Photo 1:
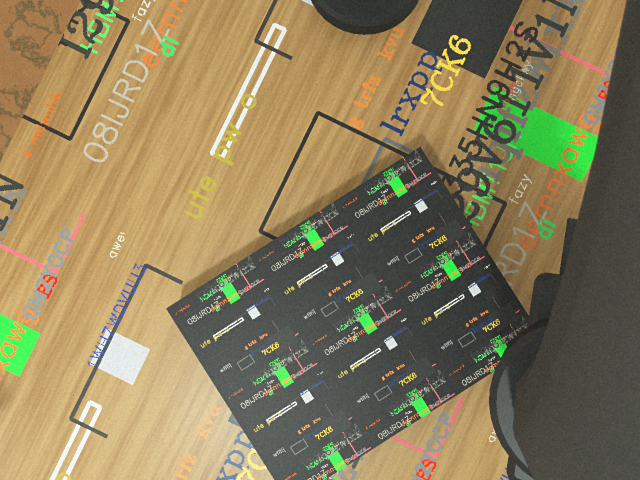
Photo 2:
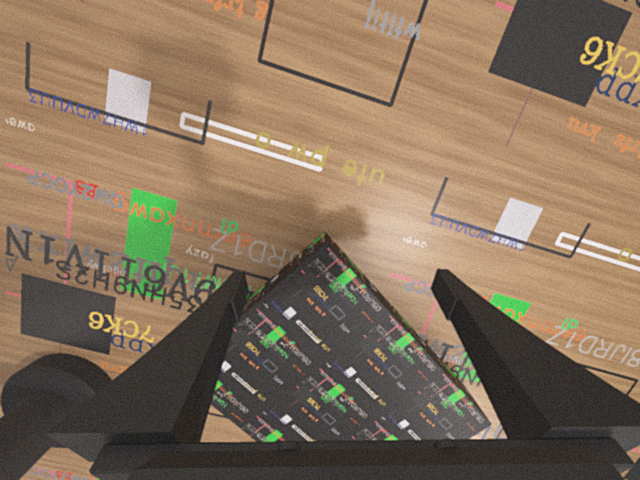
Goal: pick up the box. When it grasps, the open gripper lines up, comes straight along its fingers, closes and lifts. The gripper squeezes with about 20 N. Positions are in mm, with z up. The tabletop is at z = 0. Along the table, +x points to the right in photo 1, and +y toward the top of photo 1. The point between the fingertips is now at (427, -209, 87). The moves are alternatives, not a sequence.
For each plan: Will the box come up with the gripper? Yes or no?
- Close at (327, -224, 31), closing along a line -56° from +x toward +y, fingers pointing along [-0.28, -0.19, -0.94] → No
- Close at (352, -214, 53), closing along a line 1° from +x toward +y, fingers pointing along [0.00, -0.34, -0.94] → No
